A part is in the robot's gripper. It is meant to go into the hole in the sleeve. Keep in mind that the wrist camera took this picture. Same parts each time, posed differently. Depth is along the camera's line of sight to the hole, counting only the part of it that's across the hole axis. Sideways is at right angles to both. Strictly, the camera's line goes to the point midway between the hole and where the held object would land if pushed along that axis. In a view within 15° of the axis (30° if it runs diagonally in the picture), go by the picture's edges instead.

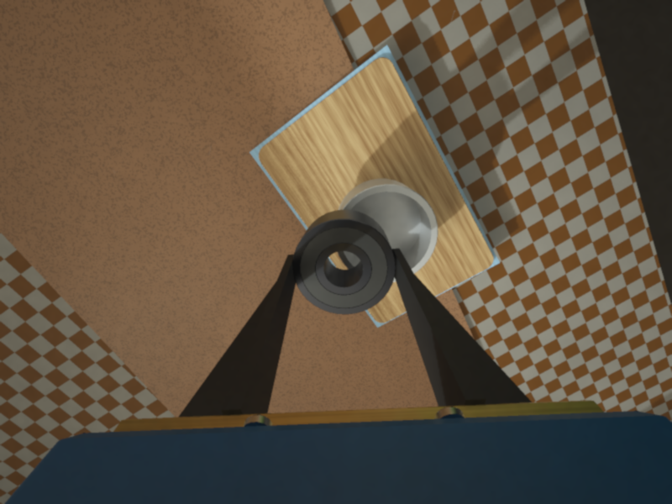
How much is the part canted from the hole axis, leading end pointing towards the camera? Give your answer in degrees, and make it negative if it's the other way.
-2

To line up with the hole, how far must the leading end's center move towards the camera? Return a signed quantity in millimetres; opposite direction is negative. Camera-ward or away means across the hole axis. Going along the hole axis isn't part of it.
2.9

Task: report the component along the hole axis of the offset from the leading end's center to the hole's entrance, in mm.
4.0 mm

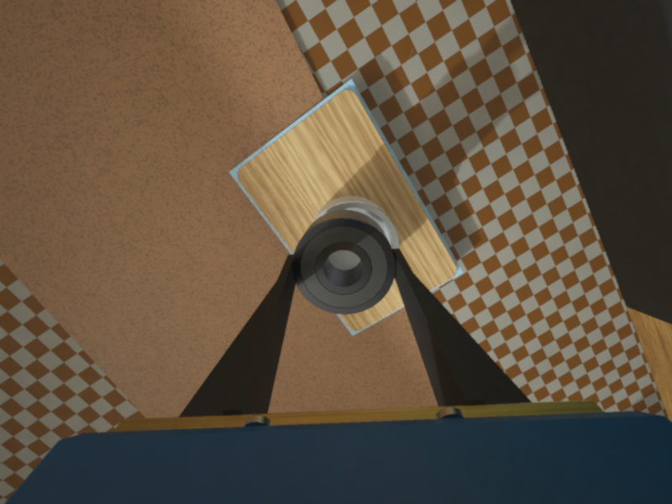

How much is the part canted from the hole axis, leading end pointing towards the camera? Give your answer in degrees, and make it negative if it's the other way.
0

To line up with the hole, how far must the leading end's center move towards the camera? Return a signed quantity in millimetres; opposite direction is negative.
-1.9

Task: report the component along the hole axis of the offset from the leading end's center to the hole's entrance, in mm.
13.2 mm

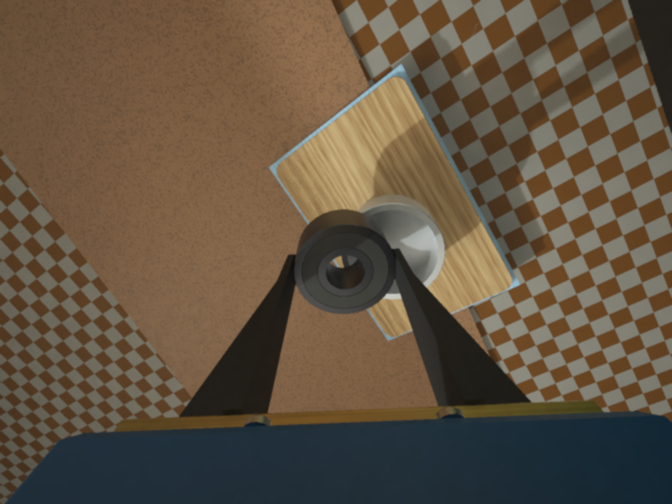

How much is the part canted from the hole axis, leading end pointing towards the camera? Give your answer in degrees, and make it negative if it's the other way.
3

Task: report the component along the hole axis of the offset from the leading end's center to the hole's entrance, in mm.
5.3 mm

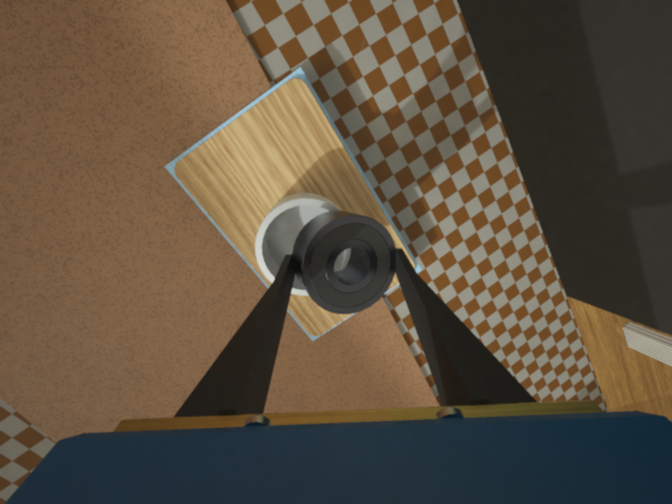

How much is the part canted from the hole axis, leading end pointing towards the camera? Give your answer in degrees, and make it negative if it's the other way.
0

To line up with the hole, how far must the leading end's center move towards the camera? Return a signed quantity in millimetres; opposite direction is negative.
5.3

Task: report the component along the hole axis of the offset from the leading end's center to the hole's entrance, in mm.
5.0 mm

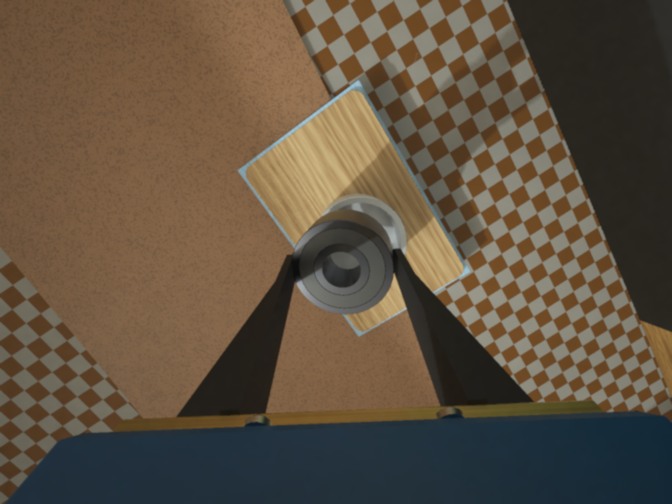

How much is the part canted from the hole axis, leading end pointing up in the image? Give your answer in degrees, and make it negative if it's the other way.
6

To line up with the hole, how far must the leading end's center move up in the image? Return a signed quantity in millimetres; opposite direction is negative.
1.3

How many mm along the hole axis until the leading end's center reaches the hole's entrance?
Unclear when looking along the axis: roughly 7 to 24 mm. A side view would help.

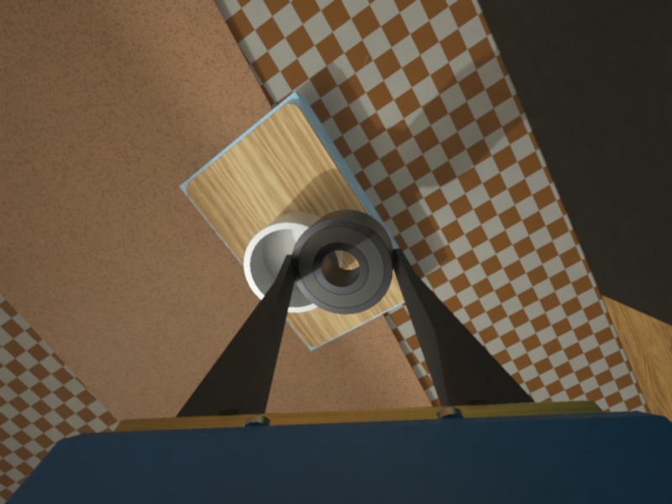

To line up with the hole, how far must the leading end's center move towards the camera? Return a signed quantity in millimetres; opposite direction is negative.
-21.2

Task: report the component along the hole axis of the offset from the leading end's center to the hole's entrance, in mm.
2.6 mm

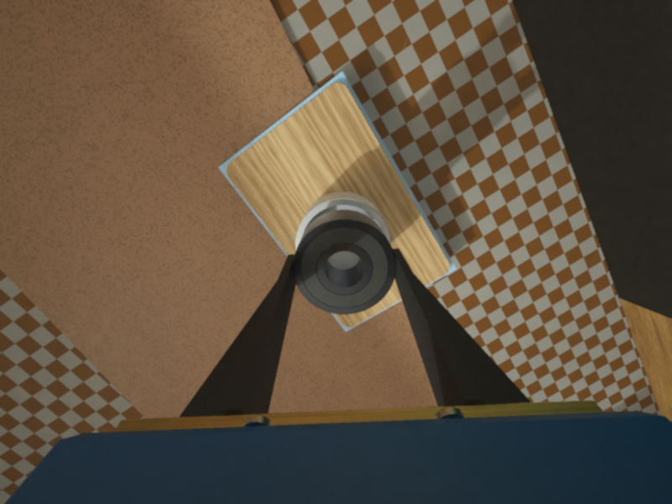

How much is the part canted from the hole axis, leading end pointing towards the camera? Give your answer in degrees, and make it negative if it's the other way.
0

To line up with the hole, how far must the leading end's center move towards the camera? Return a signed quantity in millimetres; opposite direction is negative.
0.0

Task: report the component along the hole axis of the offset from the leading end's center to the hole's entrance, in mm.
11.7 mm

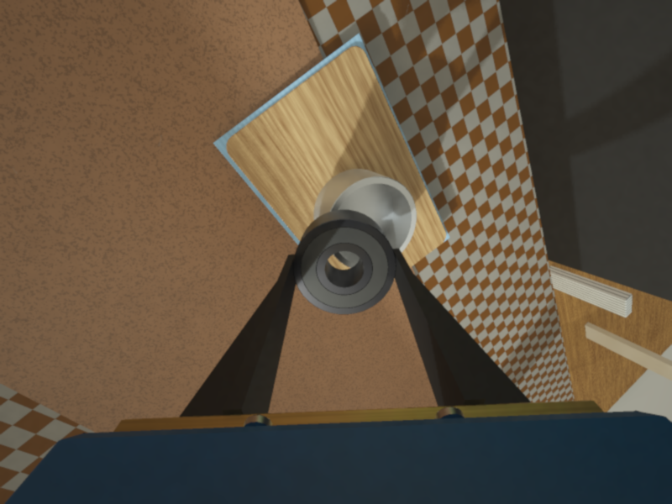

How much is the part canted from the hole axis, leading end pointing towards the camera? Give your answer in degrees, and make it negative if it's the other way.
-16

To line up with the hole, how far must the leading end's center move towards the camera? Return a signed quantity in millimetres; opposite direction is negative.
-5.9

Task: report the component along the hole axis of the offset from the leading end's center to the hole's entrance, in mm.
7.2 mm
